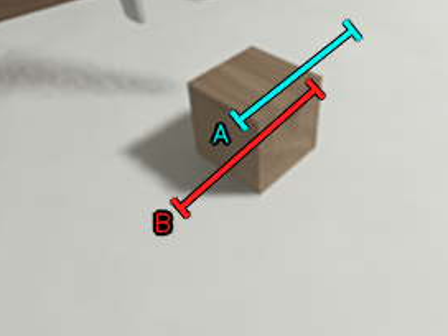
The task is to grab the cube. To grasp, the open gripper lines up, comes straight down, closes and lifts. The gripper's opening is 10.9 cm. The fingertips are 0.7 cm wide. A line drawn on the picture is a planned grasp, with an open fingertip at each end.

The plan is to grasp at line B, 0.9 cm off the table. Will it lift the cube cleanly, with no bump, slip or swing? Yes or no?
Yes
